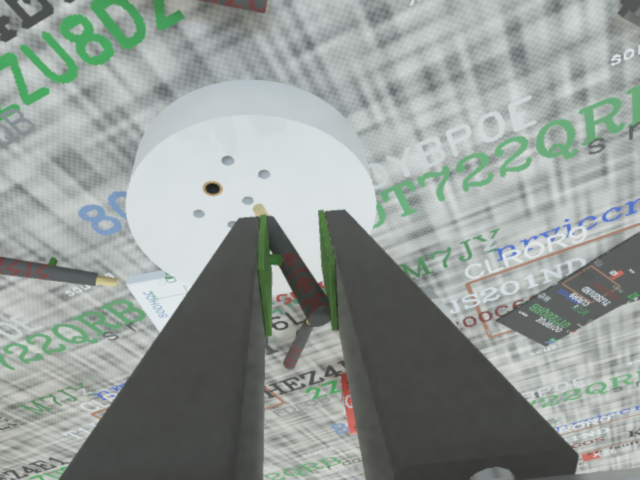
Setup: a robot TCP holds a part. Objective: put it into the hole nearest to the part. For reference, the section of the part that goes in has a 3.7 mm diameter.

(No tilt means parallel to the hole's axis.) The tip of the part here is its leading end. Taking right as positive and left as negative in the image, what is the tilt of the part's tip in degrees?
-19°
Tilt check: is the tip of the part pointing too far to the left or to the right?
left
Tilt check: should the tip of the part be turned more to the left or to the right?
right
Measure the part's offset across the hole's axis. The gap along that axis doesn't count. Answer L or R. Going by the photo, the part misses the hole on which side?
L
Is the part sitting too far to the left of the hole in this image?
Yes
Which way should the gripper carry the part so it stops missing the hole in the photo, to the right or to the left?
It should carry it to the right.
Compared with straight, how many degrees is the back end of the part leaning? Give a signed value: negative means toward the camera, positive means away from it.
-6°
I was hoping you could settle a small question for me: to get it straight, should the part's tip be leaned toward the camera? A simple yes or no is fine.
Yes
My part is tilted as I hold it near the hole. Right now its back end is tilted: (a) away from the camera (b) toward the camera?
b
